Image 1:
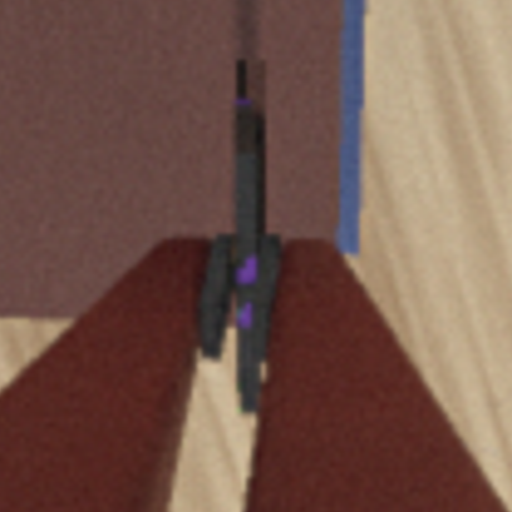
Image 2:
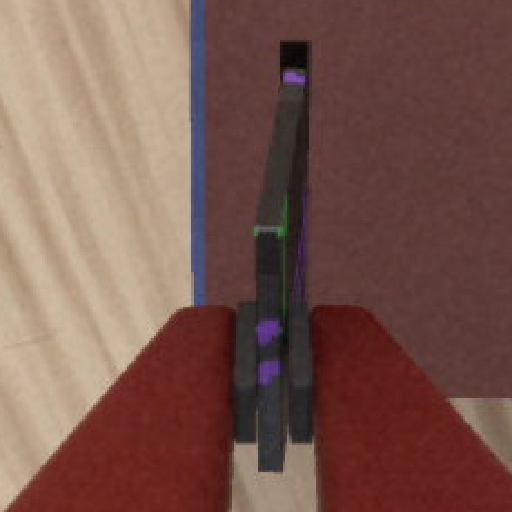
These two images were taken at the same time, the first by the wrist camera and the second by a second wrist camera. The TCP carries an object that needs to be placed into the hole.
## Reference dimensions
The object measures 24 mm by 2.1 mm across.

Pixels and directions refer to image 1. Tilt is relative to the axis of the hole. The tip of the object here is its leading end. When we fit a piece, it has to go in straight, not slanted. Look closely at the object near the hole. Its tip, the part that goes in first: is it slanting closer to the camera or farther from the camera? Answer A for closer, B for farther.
B
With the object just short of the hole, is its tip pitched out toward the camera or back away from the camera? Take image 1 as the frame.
Back away from the camera
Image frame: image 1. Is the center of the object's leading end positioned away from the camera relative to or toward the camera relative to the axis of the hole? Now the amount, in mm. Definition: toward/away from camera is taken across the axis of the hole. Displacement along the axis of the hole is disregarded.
away, 1.1 mm
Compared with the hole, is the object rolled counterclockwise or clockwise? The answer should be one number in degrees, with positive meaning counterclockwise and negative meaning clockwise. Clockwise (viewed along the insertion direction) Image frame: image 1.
1.0
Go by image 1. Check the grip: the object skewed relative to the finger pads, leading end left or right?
left
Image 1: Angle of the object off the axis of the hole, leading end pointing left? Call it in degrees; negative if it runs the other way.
3.0
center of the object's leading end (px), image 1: [243, 212]
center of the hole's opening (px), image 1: [251, 168]
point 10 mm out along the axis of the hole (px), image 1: [244, 199]
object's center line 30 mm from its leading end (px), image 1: [247, 280]
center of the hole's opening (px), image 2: [293, 159]
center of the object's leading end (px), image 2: [295, 181]
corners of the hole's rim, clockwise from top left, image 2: [280, 40], [311, 41], [305, 270], [276, 269]
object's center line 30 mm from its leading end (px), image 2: [271, 344]
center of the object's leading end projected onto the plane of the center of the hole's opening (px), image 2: [294, 148]
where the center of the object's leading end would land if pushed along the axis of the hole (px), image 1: [250, 178]
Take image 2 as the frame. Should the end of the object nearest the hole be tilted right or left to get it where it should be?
left
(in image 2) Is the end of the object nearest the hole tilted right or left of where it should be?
right
